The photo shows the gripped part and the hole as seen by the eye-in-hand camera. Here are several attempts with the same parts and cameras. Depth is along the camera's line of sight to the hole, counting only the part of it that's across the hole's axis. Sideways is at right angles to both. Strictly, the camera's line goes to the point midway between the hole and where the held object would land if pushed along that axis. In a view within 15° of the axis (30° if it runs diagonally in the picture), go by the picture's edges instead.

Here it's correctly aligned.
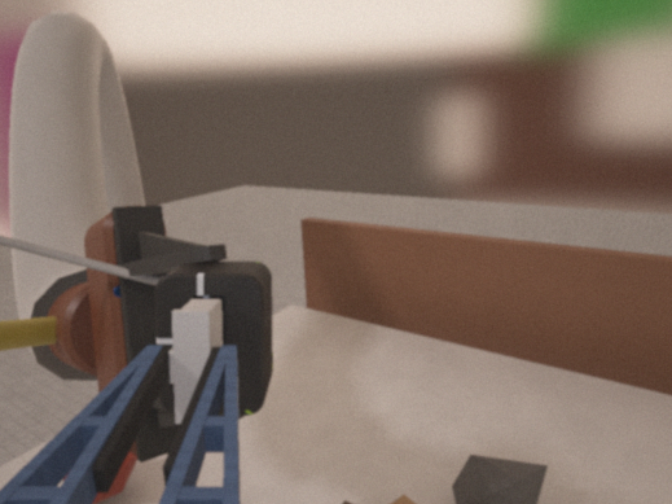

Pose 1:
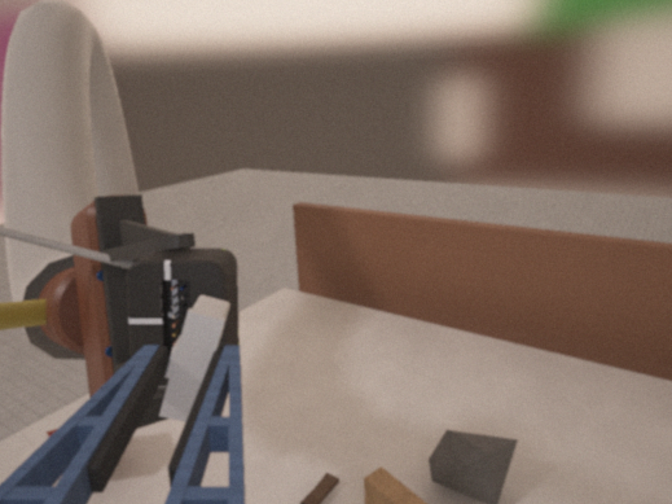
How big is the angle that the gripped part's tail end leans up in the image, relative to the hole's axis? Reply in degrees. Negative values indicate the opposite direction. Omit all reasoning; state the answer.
-2

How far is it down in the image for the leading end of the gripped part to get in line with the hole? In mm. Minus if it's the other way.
0.1

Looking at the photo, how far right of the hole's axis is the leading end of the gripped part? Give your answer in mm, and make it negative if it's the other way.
12.6

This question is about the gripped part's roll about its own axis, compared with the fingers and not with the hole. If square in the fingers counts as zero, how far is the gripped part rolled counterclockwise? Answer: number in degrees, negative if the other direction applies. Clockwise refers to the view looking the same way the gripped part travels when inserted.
-17

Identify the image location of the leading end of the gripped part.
(203, 343)

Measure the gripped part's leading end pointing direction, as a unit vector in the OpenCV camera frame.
[-0.07, -0.17, 0.98]

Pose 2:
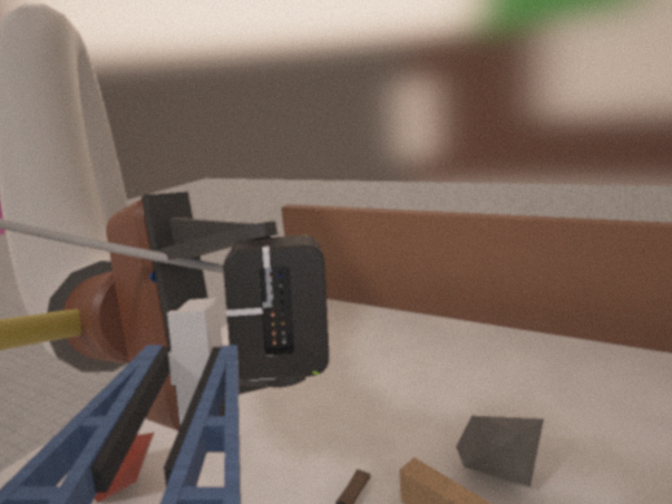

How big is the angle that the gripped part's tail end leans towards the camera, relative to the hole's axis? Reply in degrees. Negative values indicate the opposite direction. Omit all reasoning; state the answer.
0

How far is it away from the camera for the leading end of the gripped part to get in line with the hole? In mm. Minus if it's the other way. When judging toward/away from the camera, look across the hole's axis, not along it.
-10.9

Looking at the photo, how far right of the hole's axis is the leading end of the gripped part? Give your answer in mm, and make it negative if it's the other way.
-16.7

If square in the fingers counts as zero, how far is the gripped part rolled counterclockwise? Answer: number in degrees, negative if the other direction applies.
5

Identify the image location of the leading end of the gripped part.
(207, 346)

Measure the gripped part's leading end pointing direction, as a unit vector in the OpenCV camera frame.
[0.00, -0.10, 1.00]

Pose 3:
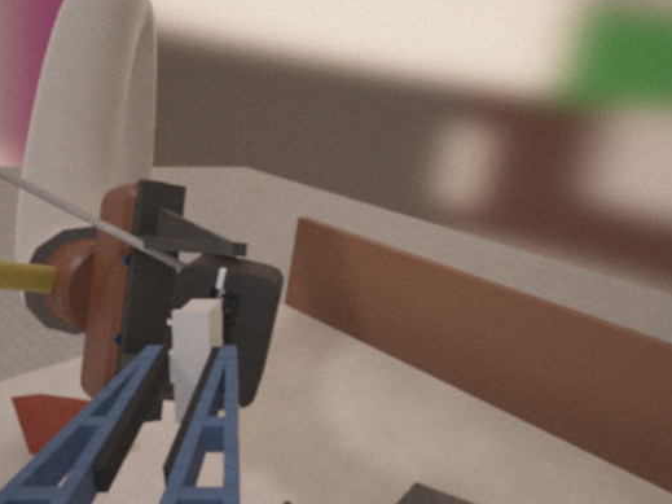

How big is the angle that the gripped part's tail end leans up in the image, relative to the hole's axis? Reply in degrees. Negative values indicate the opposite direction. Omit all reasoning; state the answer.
0

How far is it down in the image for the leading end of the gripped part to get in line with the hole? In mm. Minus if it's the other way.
0.1

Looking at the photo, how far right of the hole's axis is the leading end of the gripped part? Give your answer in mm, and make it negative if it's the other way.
-0.3

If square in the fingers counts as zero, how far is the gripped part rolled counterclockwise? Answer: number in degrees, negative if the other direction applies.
0

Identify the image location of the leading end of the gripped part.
(207, 346)

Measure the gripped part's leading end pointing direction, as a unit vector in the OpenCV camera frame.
[0.00, -0.10, 1.00]

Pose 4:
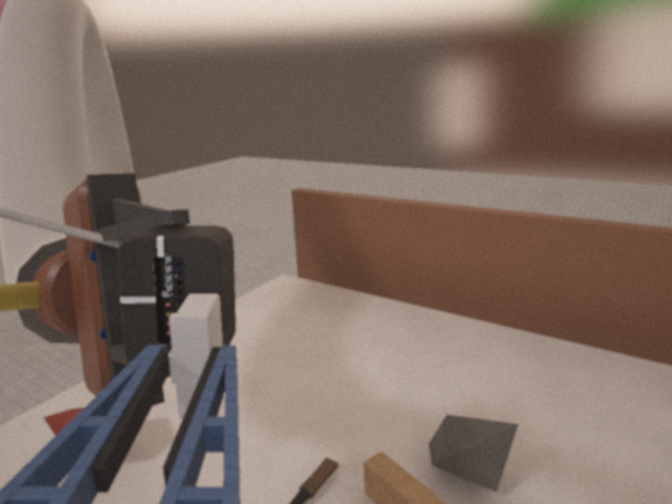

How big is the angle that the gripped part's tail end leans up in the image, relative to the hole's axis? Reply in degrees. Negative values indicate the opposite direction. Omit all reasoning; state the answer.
-6

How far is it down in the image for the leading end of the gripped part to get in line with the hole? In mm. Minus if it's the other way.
-6.8

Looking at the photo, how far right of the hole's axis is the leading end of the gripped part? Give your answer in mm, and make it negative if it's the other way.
13.6

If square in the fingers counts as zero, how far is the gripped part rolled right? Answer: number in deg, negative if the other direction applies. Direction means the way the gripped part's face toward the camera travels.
0

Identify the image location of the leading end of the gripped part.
(207, 338)

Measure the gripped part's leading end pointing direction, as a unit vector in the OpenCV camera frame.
[-0.01, -0.26, 0.96]

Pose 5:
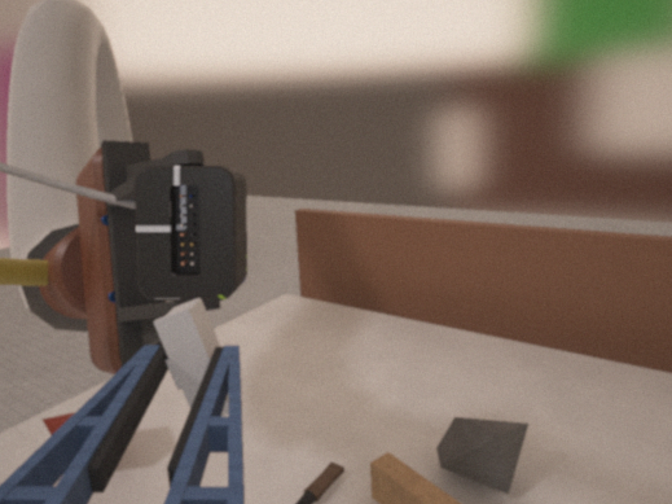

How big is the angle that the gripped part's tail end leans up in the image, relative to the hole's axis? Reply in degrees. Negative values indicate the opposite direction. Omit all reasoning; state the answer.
-1

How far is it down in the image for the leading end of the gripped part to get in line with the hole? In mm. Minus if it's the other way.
-31.1

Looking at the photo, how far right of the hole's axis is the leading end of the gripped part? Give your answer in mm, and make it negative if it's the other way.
9.4

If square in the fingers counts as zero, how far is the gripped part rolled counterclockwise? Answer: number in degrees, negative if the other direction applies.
21

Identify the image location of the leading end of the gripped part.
(204, 346)

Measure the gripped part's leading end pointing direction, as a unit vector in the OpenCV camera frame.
[-0.07, -0.08, 0.99]

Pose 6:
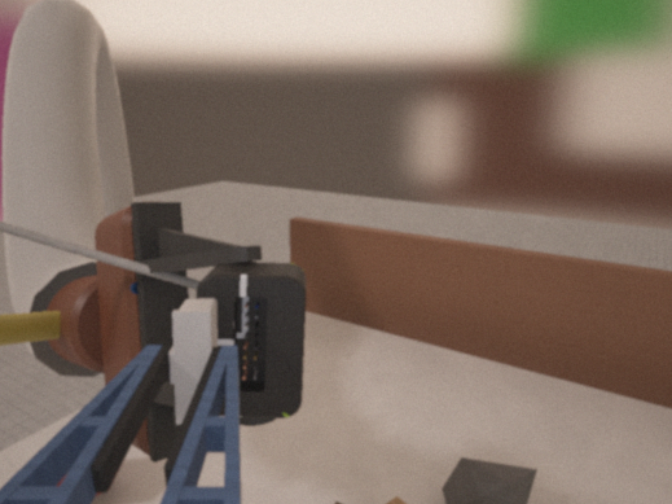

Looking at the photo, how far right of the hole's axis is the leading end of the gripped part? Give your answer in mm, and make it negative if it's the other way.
-11.9

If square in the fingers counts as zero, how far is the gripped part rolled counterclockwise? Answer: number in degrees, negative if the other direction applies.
0

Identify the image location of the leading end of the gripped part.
(202, 346)

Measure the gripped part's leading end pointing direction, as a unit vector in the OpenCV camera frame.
[-0.11, -0.10, 0.99]

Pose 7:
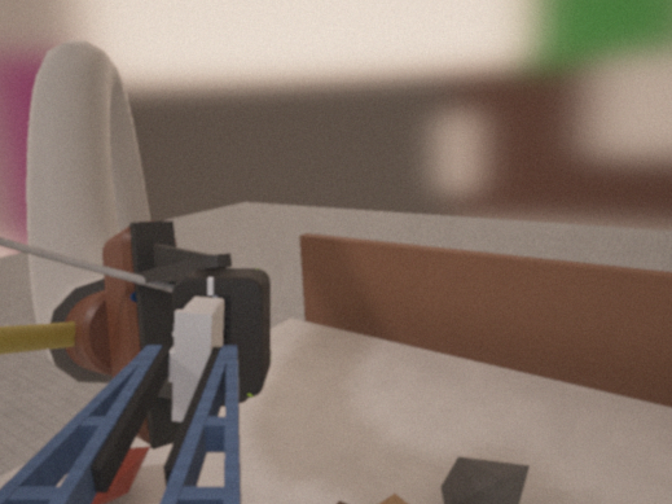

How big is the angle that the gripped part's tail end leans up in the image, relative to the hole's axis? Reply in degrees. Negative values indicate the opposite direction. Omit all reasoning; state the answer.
-5

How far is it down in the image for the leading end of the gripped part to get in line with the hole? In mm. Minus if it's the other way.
6.3

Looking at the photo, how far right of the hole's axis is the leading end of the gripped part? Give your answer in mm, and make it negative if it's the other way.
3.7

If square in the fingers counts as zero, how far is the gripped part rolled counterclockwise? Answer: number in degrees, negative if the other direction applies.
-4

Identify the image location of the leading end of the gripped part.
(207, 344)

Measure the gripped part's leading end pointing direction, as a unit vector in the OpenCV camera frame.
[0.00, -0.15, 0.99]
